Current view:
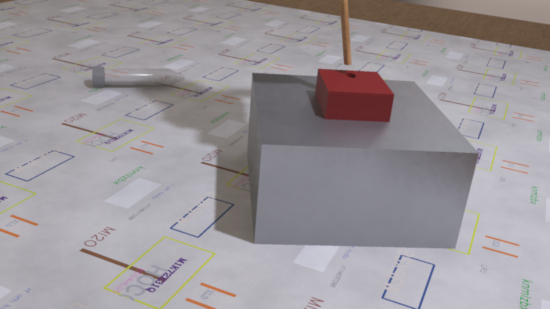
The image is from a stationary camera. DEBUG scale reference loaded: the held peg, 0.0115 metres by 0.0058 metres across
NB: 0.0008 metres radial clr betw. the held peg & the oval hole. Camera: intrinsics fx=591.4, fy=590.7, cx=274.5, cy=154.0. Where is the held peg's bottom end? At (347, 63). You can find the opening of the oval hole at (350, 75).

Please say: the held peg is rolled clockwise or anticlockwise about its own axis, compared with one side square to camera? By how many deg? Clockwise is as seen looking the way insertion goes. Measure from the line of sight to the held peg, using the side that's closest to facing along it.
Unclear from this view: probably between 1° anticlockwise and 33° anticlockwise. A closer look or another angle would help.
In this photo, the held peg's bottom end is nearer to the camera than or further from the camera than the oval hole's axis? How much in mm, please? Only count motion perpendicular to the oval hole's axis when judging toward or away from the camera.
Hard to tell from this view: probably between 2 mm nearer and 9 mm further. A closer look or another angle would help.
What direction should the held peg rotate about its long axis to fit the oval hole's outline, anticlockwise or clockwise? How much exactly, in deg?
Hard to tell from this view: probably between 11° clockwise and 21° anticlockwise. I'd look again from closer, or from another side.
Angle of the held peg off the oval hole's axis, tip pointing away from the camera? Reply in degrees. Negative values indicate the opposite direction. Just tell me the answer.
-5
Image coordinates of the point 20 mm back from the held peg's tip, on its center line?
(346, 38)
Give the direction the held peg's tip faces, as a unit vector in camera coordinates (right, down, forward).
[0.11, 0.94, 0.32]
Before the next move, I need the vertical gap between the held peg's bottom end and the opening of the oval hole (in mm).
7
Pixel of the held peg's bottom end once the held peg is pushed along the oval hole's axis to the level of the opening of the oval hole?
(346, 72)
